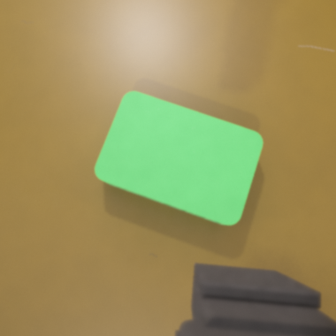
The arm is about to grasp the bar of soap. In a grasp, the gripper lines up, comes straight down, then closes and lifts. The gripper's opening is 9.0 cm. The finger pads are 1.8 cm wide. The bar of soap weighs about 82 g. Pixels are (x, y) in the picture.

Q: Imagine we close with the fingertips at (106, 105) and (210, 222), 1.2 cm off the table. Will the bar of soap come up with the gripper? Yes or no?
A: No
